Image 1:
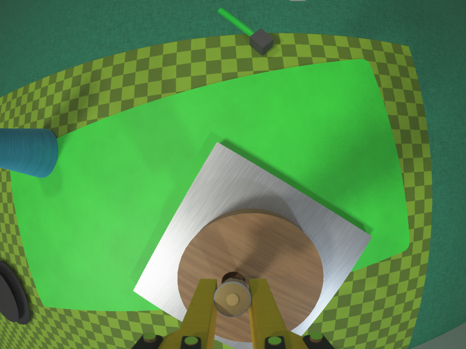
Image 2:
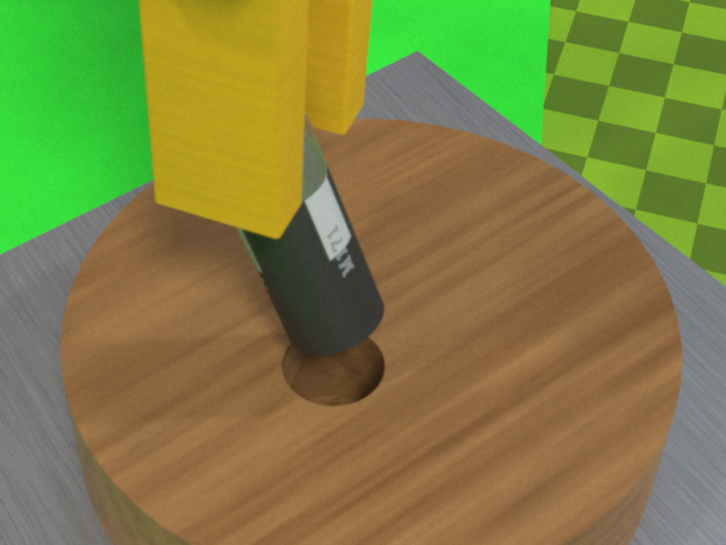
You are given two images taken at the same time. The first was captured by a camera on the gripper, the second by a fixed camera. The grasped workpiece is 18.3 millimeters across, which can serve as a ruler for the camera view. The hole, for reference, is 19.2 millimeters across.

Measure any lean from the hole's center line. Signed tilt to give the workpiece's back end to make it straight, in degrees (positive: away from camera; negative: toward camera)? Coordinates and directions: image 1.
+22°
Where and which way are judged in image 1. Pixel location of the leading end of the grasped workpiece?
(234, 288)
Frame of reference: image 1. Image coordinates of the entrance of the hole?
(233, 282)
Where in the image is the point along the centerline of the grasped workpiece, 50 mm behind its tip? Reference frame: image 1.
(233, 296)
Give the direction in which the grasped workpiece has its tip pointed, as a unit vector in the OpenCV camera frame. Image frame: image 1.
[0.02, 0.38, 0.92]
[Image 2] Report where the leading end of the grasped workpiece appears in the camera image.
(337, 322)
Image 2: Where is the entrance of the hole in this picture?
(333, 365)
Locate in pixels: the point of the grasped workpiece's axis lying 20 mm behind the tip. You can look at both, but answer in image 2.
(299, 237)
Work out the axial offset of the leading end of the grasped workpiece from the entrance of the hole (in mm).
11 mm
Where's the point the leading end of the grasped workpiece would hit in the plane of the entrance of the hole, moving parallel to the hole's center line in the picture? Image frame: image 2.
(336, 360)
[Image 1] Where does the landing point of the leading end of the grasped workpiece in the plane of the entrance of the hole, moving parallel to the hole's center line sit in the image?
(235, 282)
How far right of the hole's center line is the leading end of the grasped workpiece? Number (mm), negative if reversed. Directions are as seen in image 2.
1
